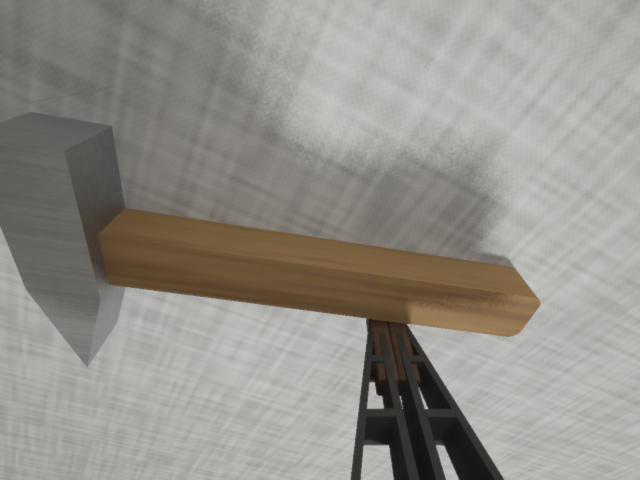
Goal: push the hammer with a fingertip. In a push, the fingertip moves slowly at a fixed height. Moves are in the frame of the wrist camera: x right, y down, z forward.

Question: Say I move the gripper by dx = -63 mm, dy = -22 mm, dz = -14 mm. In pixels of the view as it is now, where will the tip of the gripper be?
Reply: (224, 266)

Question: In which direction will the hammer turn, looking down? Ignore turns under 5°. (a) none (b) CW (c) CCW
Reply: c
